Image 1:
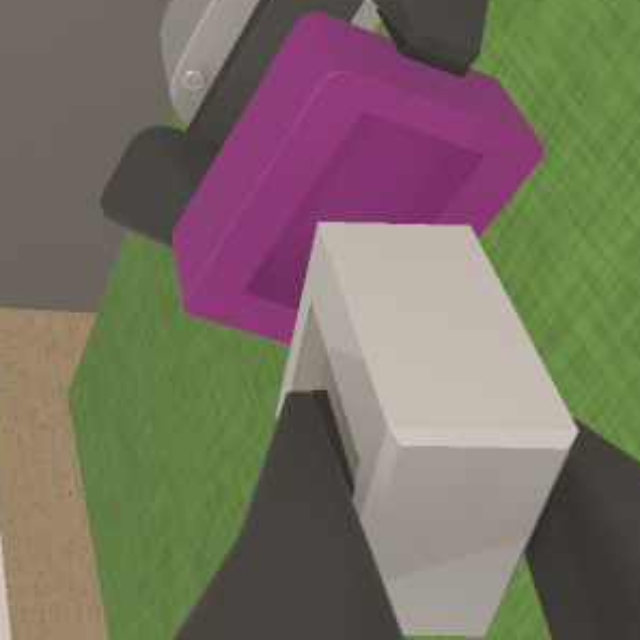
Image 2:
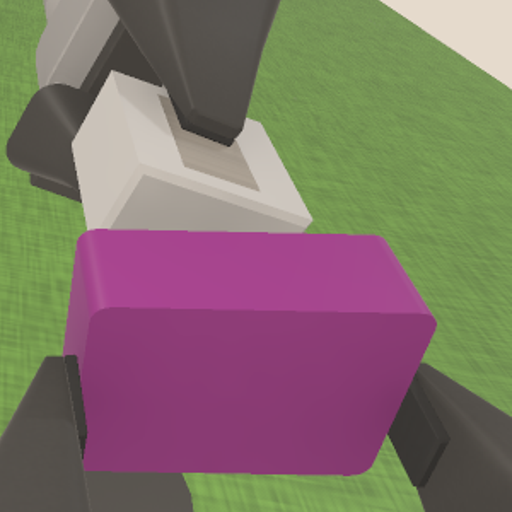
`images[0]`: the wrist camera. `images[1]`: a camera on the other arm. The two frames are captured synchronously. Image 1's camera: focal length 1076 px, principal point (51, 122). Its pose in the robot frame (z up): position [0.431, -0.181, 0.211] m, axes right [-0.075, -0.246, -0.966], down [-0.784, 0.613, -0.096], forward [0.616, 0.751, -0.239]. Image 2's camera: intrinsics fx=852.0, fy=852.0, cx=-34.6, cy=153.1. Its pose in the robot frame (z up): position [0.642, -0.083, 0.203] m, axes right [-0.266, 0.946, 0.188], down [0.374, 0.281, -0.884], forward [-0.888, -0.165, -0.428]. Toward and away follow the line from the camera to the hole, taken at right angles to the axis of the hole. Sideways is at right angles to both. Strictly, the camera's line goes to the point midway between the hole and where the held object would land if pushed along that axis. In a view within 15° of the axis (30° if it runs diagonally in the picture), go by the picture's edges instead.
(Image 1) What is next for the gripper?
Twist the held item 19.7° clockwise, as seen from its tail end. Move the held item 3.8 mm right and 0.5 mm to the near side. Then push it straight in.

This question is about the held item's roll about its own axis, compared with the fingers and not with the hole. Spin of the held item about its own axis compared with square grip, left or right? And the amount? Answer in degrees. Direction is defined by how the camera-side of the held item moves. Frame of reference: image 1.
2.2° right

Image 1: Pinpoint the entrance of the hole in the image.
(358, 226)

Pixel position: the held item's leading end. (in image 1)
(364, 319)

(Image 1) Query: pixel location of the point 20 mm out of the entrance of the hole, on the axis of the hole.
(394, 320)

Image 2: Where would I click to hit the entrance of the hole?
(205, 314)

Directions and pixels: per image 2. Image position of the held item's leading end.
(202, 236)

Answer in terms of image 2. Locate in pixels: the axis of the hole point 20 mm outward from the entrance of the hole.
(181, 237)

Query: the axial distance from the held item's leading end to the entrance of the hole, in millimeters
17.8

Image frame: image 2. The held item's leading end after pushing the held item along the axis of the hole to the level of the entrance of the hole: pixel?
(226, 304)

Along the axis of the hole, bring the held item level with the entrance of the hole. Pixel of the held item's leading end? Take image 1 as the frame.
(335, 237)
